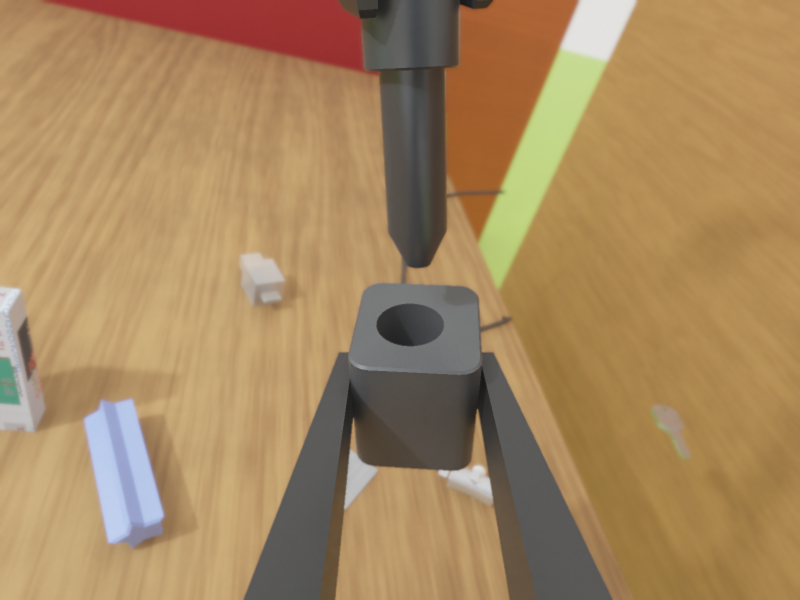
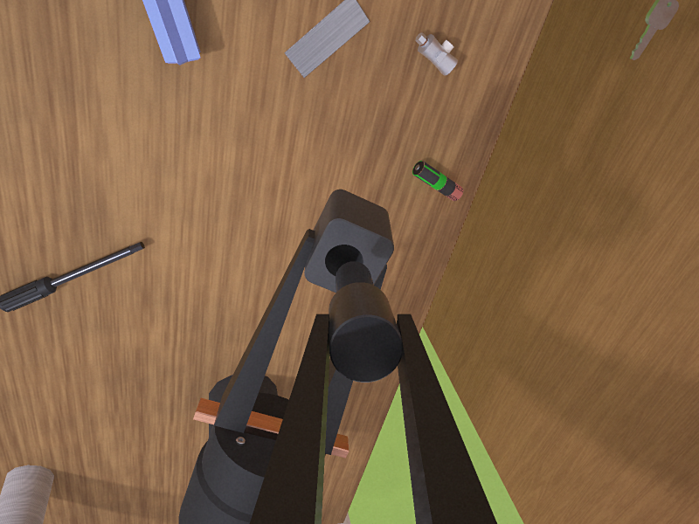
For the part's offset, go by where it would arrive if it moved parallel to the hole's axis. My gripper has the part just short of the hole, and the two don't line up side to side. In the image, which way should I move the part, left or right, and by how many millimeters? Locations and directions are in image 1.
Left, 2 mm
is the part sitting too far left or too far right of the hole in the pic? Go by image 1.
too far right
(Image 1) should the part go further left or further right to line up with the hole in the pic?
further left
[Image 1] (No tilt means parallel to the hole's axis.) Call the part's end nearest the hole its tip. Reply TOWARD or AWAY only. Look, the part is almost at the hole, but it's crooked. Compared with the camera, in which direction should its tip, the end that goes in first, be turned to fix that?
AWAY
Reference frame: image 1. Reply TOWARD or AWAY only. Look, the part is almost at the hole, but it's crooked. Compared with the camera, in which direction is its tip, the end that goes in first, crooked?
TOWARD
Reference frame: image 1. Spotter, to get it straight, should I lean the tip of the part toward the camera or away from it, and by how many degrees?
Away from the camera, 13°
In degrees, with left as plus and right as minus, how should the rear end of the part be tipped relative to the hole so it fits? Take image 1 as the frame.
-2°
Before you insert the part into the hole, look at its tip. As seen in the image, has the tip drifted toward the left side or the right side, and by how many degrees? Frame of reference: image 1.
The right side, 2 degrees
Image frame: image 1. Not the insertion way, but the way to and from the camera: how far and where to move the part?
5 mm closer to the camera
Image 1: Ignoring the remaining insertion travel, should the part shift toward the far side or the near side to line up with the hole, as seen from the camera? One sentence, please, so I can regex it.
It should shift toward the near side.
